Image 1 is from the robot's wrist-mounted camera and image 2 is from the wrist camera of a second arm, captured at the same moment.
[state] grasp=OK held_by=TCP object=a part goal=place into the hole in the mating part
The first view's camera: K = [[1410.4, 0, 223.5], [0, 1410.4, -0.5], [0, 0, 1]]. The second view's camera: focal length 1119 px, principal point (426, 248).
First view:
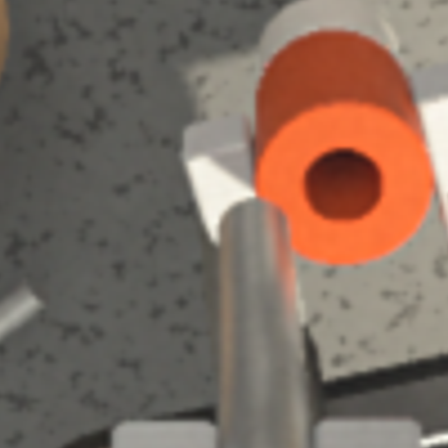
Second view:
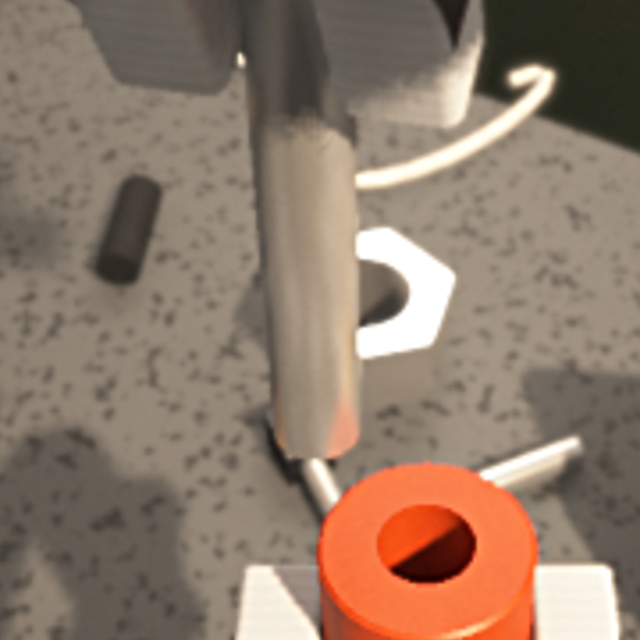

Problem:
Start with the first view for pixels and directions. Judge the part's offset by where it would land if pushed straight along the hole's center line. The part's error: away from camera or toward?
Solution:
Toward the camera.
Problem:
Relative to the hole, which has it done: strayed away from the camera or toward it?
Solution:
toward
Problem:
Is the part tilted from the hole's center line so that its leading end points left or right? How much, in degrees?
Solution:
left, 2°
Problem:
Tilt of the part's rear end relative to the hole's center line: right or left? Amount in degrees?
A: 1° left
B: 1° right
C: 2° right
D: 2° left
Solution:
C
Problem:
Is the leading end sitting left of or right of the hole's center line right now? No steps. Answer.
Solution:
left
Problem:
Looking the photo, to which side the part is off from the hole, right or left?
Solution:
Left
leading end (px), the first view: (253, 230)
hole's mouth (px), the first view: (343, 185)
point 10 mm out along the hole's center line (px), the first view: (348, 227)
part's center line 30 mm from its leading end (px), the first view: (263, 409)
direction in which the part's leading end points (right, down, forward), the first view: [-0.01, -0.31, 0.95]
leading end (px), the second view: (317, 427)
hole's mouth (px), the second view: (426, 543)
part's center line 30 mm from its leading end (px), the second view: (302, 112)
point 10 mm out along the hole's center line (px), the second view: (426, 462)
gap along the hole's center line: 11 mm
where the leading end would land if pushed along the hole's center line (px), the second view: (324, 518)
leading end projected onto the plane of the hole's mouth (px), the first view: (254, 182)
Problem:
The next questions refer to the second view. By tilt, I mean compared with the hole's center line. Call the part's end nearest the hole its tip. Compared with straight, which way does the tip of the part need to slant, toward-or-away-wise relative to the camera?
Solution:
Toward the camera
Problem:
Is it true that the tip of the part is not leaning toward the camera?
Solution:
Yes
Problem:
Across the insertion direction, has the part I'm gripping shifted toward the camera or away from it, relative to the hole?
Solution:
It has shifted away from the camera.
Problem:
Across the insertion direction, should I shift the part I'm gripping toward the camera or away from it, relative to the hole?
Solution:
I should shift it toward the camera.
